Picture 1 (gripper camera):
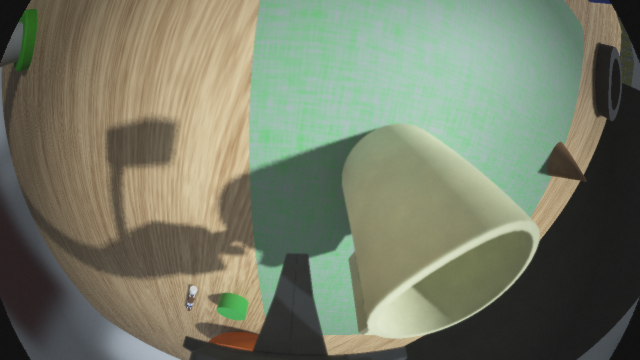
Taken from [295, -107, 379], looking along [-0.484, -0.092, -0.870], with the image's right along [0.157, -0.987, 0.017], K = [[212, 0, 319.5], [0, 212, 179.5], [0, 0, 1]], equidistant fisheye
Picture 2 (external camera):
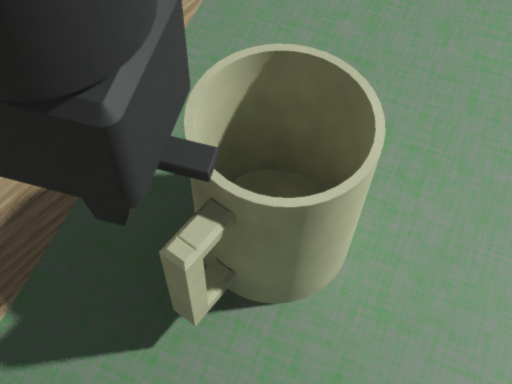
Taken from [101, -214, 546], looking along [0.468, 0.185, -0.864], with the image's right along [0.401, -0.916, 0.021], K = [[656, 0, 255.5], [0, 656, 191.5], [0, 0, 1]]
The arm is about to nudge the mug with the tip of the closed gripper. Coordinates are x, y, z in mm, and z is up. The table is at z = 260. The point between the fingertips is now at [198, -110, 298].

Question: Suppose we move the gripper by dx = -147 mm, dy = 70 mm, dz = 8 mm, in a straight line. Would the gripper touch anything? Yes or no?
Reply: No
